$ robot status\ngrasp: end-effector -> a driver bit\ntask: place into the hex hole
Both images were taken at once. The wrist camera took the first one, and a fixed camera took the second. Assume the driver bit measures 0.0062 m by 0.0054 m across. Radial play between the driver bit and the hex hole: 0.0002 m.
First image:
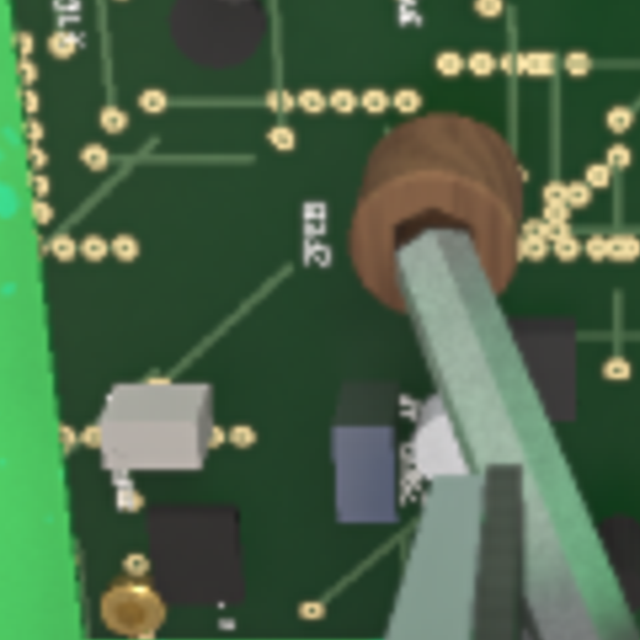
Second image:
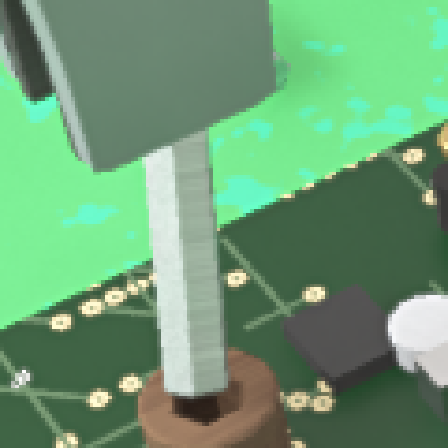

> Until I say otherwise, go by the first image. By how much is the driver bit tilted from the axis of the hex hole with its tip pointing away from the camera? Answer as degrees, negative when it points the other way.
-14
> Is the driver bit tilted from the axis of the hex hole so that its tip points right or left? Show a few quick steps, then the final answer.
Tip at (430, 252)
20 mm back along its center line: (528, 498)
If it were straight, that would be at (397, 452)
The difference has a component of 139.6 px right
At about 16.09 px/mm, that's 139.6 / 16.09 = 8.7 mm
Its rear end leans asin(8.7 / 20) = 26° that way, so its tip points left
Answer: Left
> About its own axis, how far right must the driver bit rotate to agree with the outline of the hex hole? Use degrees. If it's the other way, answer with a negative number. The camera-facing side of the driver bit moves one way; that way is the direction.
0
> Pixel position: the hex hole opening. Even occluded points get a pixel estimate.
(433, 249)
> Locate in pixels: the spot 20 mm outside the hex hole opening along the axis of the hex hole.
(402, 444)
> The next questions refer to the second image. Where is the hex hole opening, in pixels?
(207, 395)
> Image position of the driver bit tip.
(198, 388)
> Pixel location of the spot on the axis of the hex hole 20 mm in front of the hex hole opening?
(165, 231)
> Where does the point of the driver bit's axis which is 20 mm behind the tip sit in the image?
(178, 168)
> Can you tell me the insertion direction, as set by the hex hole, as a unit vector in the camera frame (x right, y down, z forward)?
[0.03, 0.67, 0.74]
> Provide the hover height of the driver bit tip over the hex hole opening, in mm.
1.4 mm
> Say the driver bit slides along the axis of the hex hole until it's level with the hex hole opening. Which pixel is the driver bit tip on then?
(201, 399)
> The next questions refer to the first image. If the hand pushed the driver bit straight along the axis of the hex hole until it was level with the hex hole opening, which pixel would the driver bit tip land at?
(432, 240)
